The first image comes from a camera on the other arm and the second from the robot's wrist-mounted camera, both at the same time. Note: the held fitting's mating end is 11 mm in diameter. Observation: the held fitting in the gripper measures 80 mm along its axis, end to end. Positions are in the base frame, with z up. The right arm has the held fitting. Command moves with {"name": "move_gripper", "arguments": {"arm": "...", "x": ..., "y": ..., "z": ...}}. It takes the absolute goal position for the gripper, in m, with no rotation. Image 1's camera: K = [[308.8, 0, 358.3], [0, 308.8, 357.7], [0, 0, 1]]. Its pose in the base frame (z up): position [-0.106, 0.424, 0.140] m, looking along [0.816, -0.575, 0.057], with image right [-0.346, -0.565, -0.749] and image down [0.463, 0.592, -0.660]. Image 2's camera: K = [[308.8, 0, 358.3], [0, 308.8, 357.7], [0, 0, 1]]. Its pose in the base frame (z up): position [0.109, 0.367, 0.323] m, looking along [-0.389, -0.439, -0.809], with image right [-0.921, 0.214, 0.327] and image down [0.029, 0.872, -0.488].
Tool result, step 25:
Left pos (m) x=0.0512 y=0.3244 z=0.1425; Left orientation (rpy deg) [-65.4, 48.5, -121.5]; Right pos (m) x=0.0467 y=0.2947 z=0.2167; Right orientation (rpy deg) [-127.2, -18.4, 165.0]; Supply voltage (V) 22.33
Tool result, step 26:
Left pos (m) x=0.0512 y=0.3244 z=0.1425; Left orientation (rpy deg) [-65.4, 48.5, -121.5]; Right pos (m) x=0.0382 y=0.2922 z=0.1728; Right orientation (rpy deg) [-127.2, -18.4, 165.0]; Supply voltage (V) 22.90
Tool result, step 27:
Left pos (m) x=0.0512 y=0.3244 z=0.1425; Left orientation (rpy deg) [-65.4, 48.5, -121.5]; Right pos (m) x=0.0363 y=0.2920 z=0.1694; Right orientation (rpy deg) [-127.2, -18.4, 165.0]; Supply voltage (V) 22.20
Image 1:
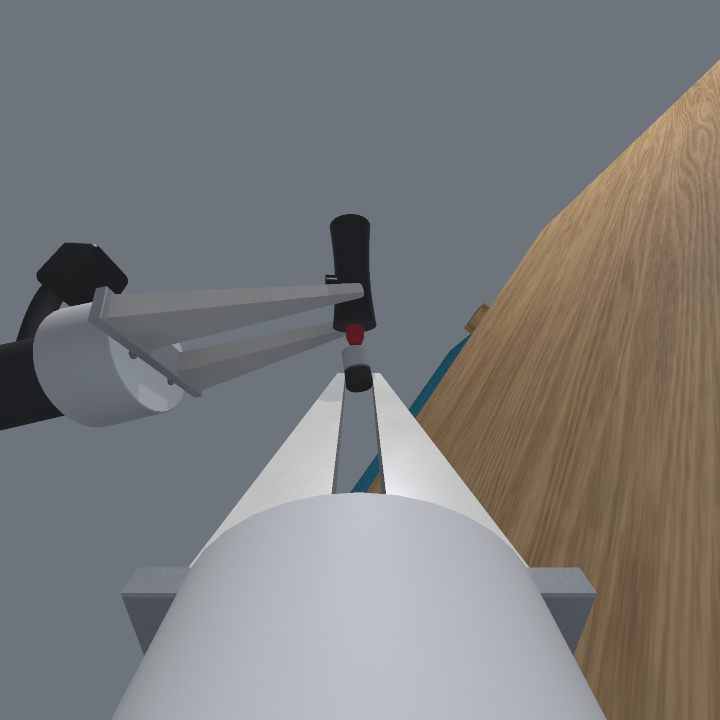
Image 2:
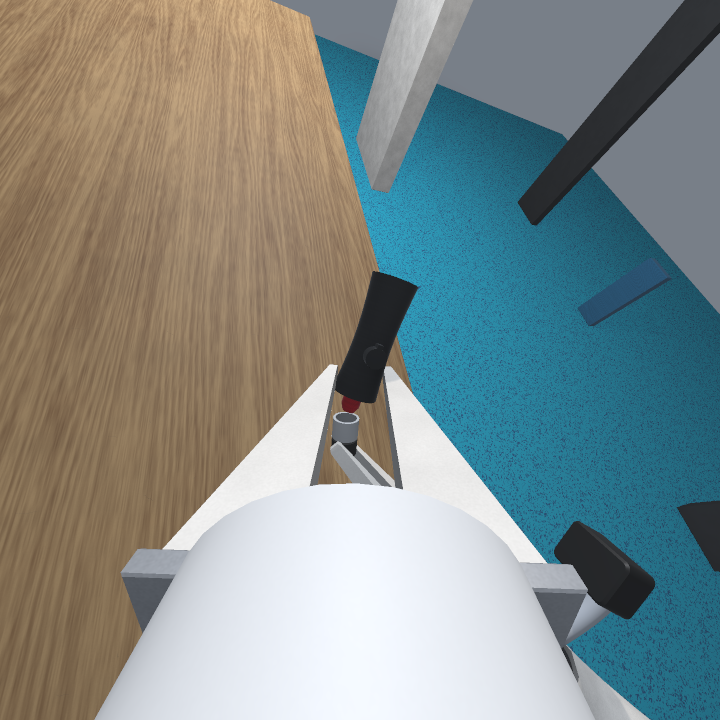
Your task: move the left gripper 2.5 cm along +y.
{"name": "move_gripper", "arguments": {"arm": "left", "x": 0.0512, "y": 0.3494, "z": 0.1425}}
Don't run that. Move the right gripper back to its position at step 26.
{"name": "move_gripper", "arguments": {"arm": "right", "x": 0.0382, "y": 0.2922, "z": 0.1728}}
